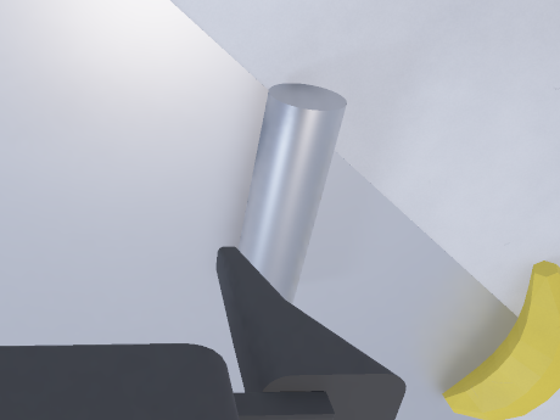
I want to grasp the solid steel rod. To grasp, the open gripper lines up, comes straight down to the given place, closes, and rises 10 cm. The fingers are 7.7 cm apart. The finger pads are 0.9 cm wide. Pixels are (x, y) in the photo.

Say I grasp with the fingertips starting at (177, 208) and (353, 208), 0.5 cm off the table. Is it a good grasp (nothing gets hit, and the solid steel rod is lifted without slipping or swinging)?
Yes
